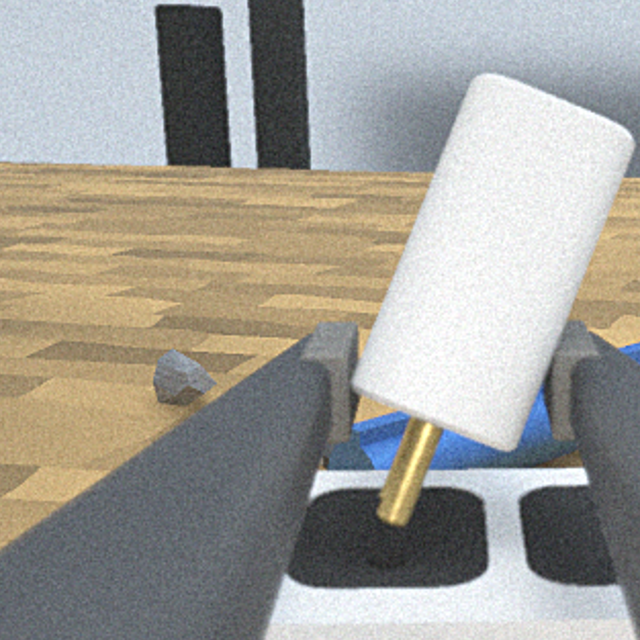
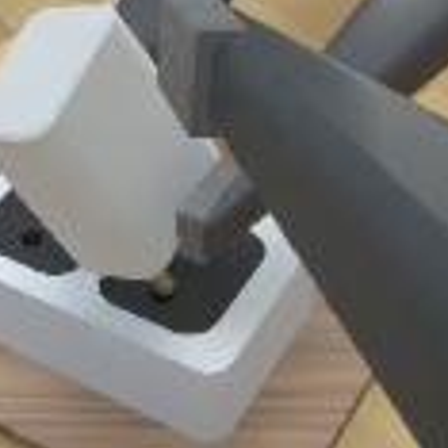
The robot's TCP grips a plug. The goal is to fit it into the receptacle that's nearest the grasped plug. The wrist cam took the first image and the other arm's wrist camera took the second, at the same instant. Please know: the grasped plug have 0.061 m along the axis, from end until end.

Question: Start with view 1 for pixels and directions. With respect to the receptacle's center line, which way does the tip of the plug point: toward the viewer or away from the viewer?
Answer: Toward
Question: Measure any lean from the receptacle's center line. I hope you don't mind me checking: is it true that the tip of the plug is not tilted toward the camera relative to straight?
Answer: No
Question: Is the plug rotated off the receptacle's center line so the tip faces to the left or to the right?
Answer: Left
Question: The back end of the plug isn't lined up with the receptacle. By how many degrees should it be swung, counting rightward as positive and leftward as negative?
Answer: -23°
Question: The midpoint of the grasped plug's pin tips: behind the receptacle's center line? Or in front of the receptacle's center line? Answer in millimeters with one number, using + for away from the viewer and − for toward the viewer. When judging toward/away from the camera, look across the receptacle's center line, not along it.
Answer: -0.9
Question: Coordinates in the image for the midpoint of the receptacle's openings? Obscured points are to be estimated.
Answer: (391, 531)
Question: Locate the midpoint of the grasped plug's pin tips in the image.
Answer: (390, 512)
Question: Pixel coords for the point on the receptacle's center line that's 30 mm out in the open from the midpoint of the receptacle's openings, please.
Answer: (386, 336)
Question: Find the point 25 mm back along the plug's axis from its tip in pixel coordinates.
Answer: (453, 353)
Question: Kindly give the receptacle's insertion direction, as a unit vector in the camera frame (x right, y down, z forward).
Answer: [0.00, 0.96, 0.27]
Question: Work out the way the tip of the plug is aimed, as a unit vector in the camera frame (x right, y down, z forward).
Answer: [-0.37, 0.93, -0.04]
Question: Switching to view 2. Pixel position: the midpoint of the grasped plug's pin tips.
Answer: (184, 252)
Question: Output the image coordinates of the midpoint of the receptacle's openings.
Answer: (182, 266)
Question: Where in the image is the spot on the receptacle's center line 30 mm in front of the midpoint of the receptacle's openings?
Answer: (181, 164)
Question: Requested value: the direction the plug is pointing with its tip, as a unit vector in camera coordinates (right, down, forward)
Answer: [0.57, 0.68, 0.47]
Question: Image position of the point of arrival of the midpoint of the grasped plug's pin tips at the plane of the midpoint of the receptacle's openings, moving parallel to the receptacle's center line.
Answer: (184, 264)
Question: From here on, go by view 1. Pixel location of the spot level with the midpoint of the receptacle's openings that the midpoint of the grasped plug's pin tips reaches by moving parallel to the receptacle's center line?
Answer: (391, 534)
